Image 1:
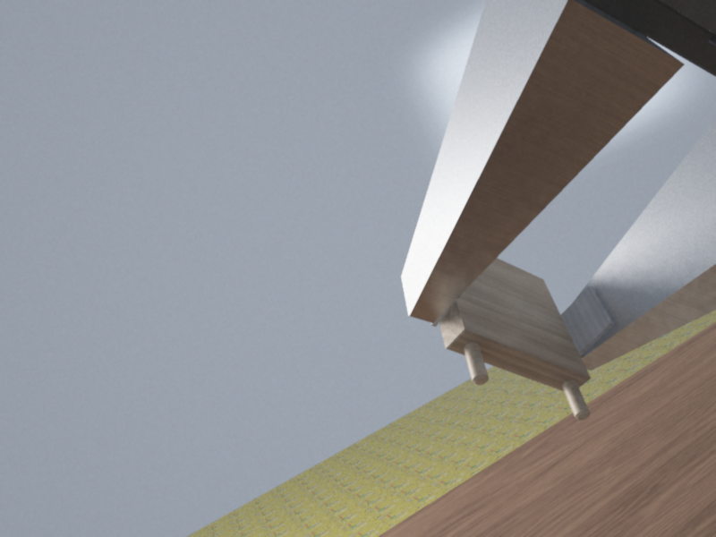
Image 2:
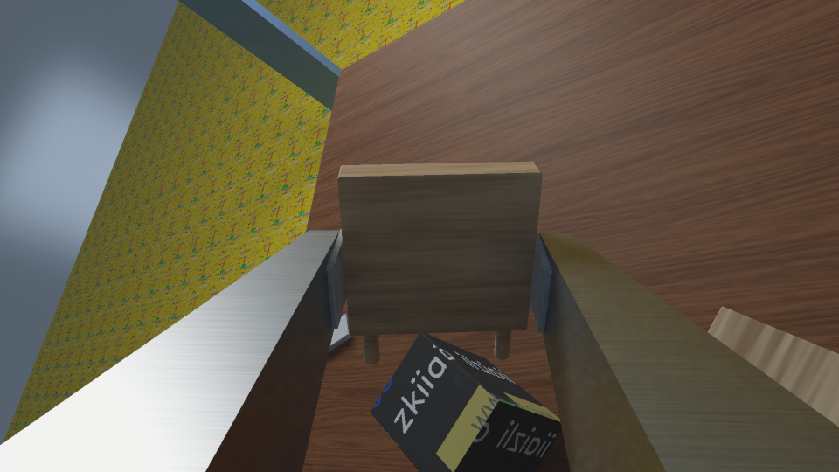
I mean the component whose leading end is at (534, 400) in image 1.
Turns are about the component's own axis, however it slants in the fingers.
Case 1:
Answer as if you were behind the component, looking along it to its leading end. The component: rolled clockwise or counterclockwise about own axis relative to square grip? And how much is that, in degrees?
5° counterclockwise
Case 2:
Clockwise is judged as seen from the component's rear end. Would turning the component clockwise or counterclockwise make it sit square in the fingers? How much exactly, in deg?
5° clockwise
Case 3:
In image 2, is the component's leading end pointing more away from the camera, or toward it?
away
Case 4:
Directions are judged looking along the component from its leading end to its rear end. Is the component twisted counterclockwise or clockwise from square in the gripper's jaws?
clockwise
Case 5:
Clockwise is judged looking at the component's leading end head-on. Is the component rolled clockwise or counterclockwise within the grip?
clockwise
